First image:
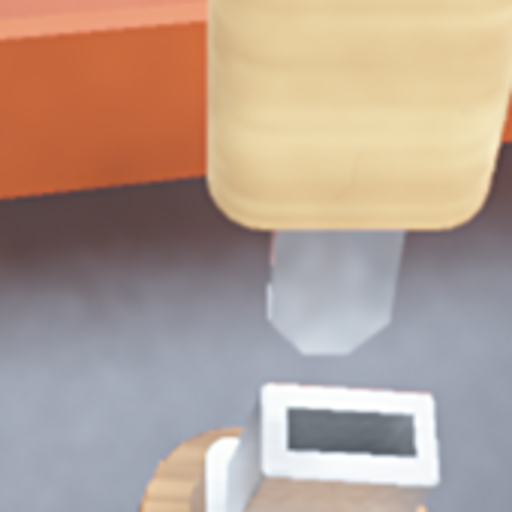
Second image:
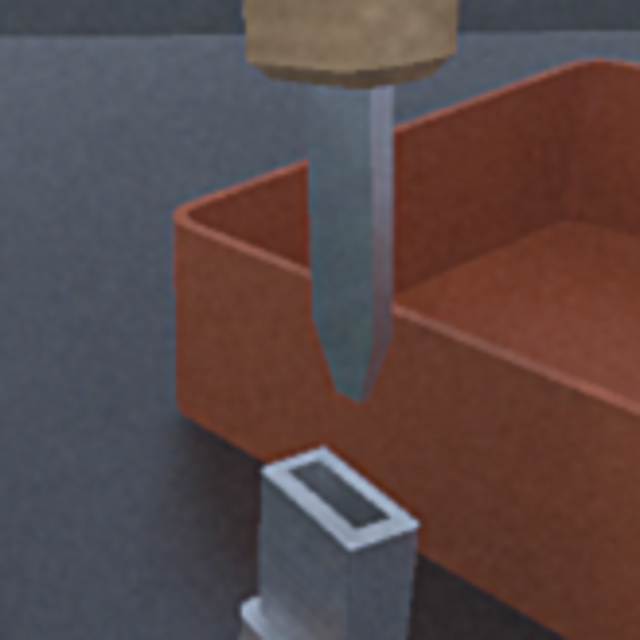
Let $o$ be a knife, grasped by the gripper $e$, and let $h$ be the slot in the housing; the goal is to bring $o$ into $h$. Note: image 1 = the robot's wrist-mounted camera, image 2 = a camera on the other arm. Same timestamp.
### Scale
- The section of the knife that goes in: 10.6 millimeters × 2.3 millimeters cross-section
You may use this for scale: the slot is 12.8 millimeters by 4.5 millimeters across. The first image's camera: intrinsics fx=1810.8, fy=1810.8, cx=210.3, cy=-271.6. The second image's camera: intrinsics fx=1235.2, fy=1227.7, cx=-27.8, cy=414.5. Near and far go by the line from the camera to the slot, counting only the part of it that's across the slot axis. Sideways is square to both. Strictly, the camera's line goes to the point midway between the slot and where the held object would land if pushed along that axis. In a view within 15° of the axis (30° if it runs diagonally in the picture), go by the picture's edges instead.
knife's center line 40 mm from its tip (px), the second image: [345, 13]
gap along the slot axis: 8.9 mm
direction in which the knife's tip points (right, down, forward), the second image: [0.13, 0.92, 0.37]
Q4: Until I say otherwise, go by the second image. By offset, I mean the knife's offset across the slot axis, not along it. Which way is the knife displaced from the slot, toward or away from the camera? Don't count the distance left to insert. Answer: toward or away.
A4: away
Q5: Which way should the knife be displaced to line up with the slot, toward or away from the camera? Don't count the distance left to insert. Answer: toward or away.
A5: toward
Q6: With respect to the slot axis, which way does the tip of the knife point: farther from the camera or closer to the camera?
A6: closer
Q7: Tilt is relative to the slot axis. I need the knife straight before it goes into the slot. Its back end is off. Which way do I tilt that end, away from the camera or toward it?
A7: Toward the camera.
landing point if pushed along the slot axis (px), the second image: [347, 462]
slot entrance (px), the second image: [337, 493]
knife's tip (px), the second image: [352, 395]
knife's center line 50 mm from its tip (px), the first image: [357, 56]
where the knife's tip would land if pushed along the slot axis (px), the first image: [306, 383]
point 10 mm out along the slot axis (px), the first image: [375, 393]
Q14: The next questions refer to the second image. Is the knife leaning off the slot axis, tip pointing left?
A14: no
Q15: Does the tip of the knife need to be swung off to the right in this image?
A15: No.
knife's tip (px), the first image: [325, 347]
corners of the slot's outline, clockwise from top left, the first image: [284, 404], [415, 412], [418, 459], [286, 452]
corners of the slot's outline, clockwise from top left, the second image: [285, 470], [320, 458], [392, 517], [355, 530]
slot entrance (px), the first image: [351, 432]
